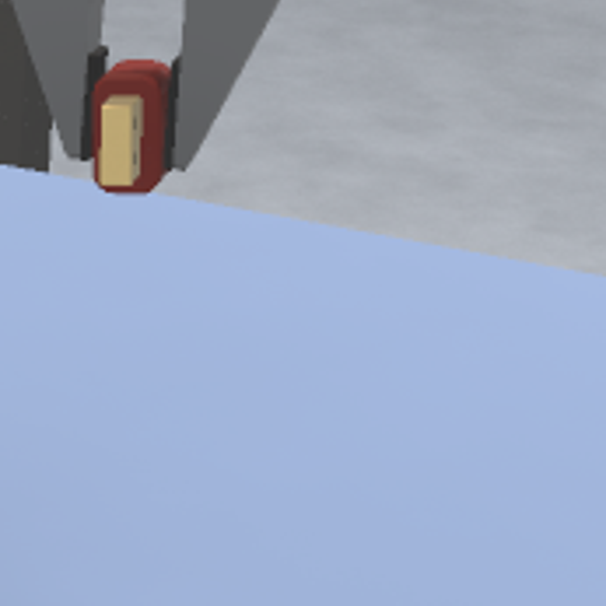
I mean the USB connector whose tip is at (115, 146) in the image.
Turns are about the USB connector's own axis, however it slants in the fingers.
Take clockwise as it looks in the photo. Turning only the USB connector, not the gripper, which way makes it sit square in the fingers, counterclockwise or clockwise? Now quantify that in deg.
4° clockwise
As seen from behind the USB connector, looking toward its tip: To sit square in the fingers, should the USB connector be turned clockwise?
No
